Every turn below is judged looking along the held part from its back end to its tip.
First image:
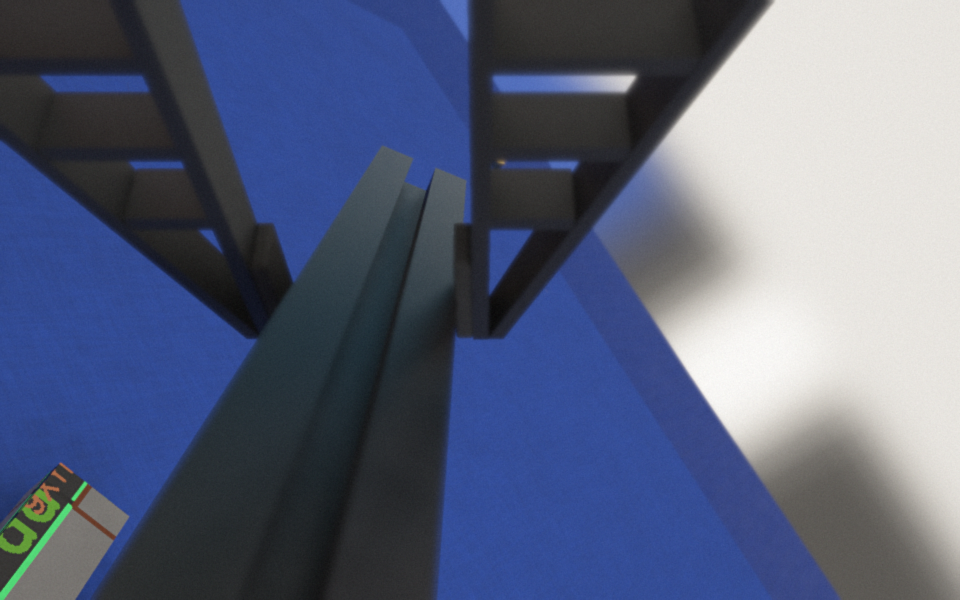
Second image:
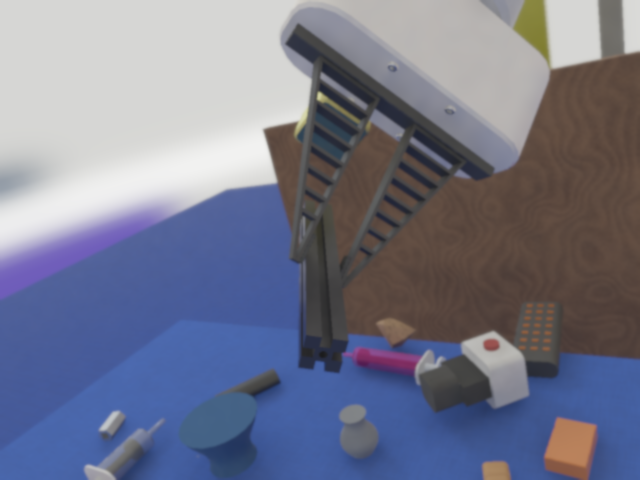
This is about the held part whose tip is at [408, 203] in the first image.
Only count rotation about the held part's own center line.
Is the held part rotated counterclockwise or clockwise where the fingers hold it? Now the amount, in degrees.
23° clockwise
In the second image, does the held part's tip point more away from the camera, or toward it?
Toward
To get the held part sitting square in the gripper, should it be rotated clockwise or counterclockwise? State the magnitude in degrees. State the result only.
23° counterclockwise
